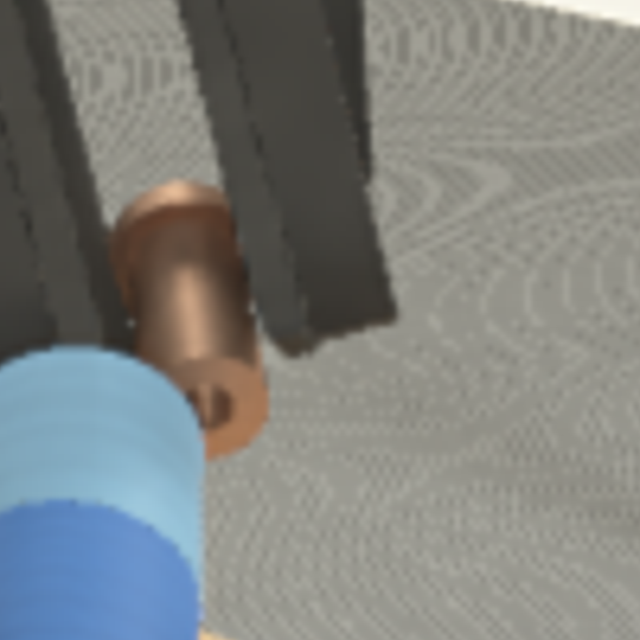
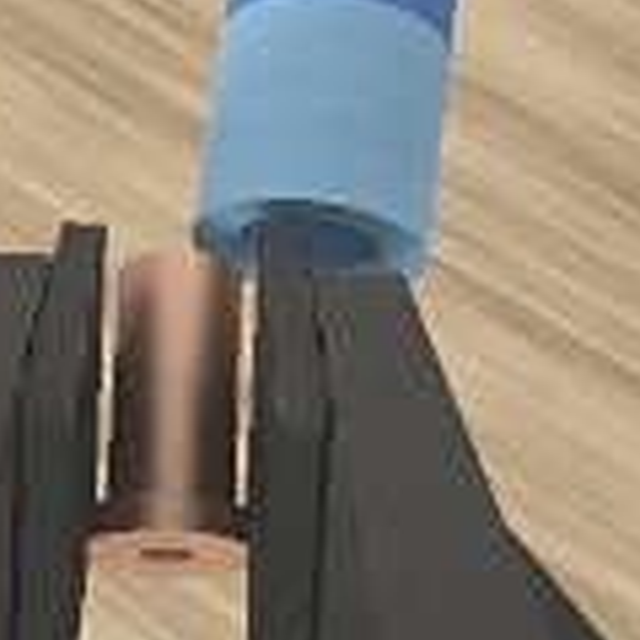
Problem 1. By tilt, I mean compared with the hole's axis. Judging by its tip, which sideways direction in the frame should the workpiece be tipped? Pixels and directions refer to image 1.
Left
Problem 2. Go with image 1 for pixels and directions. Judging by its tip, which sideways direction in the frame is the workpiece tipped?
Right
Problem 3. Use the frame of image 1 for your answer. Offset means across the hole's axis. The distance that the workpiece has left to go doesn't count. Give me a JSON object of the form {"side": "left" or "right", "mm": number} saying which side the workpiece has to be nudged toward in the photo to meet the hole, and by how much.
{"side": "left", "mm": 6.8}
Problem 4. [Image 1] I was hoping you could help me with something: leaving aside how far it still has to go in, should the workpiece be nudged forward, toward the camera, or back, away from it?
back
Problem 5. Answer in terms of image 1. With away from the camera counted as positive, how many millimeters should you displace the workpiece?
1.6 mm
